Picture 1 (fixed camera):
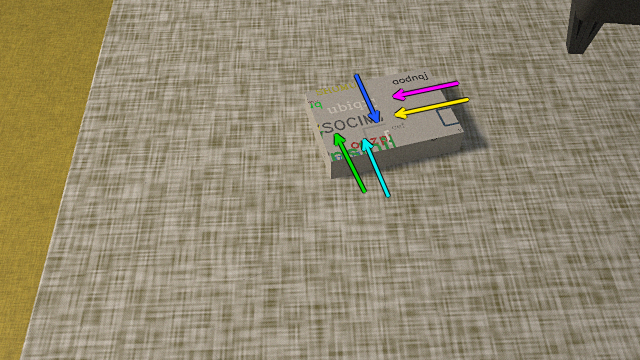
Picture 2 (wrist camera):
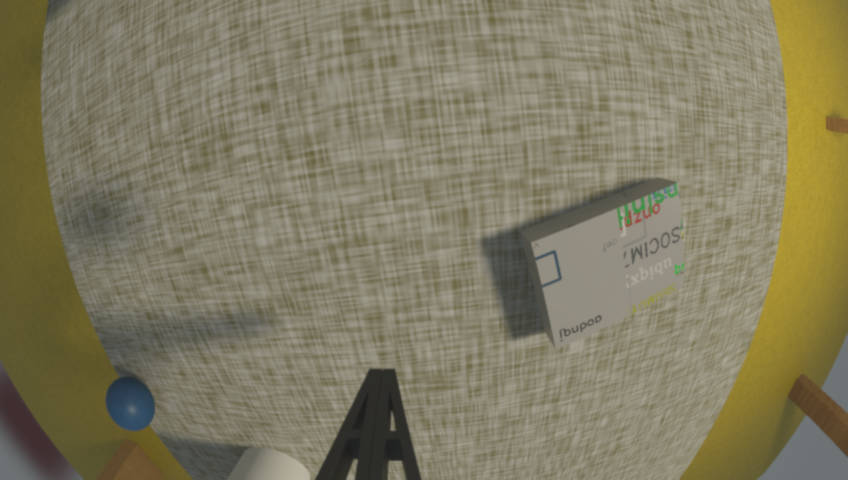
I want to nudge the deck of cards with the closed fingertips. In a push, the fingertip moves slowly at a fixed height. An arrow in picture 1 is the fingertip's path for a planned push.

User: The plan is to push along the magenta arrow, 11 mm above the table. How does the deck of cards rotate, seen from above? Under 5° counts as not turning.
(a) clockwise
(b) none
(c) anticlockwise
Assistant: c
